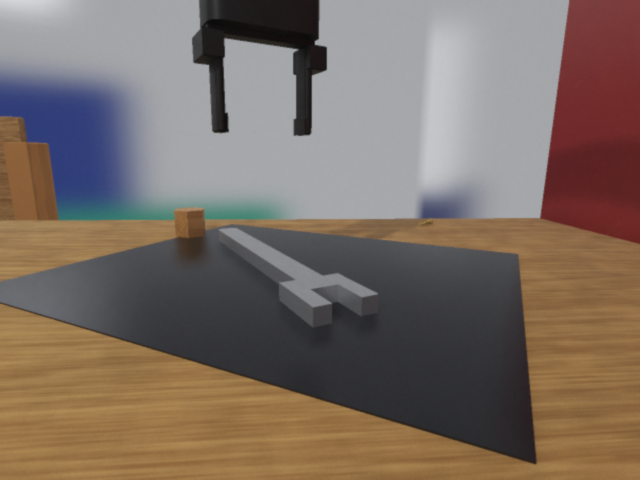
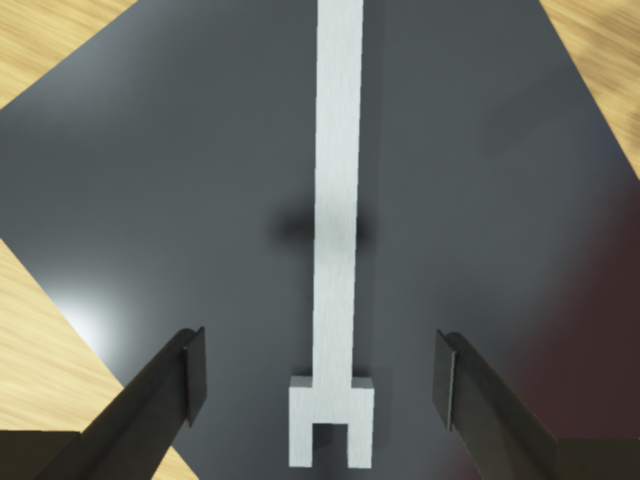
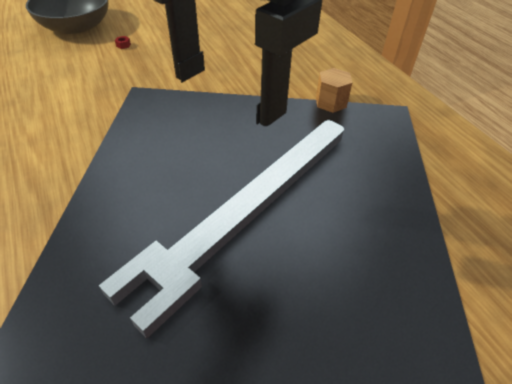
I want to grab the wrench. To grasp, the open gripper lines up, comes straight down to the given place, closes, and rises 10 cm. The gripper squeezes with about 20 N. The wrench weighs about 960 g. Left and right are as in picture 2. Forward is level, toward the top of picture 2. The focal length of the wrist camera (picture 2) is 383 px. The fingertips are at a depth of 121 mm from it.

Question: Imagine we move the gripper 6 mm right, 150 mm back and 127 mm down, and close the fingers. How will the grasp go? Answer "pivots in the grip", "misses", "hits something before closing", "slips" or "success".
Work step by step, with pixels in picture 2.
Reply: Open fingertips: [278, 477] and [380, 479]
Their height above the table: 5 mm
Way in: clear.
Between the pads: nothing. They close 5 mm to the side of it.
Answer: misses
